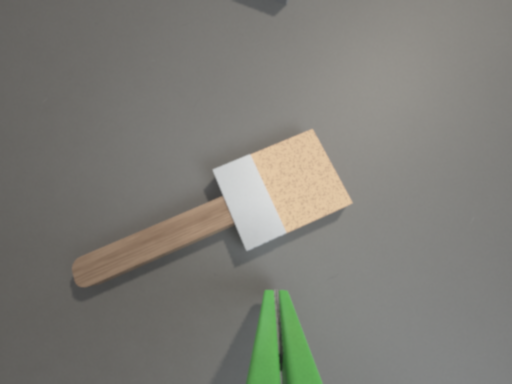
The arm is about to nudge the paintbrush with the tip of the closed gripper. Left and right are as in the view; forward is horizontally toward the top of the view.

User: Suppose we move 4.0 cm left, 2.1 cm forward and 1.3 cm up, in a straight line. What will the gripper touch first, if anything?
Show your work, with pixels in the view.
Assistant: Path of the gripper's tip: (275, 297) to (203, 259)
Height above the table: 0.8 cm to 2.2 cm
Nothing is in the way.
Answer: Nothing
